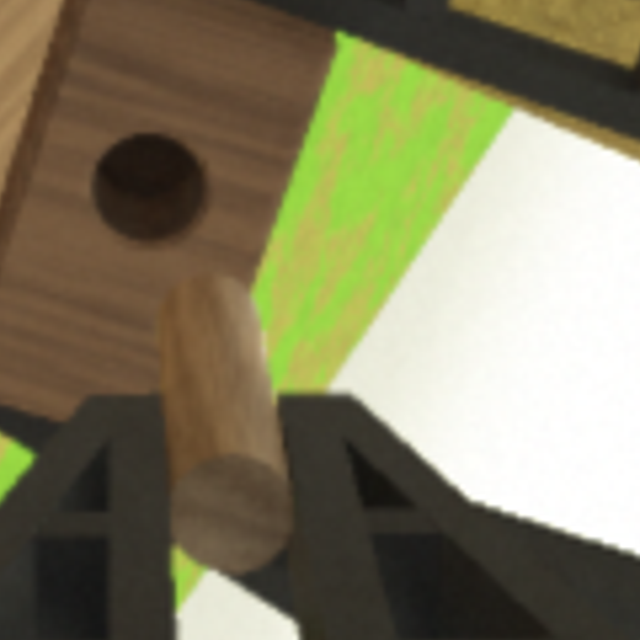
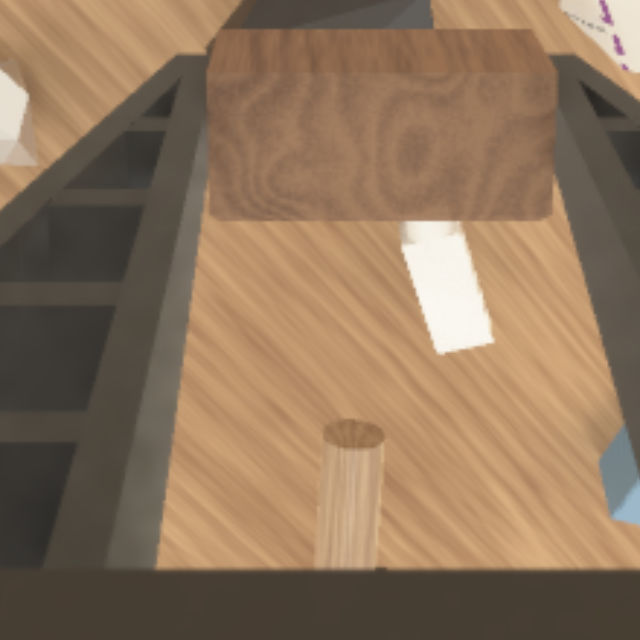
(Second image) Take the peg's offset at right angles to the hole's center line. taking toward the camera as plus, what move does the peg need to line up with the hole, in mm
-4.0 mm

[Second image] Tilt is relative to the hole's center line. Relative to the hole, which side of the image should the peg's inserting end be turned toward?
Left

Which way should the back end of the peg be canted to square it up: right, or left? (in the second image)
It should be canted right.

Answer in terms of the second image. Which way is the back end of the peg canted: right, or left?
It's canted left.
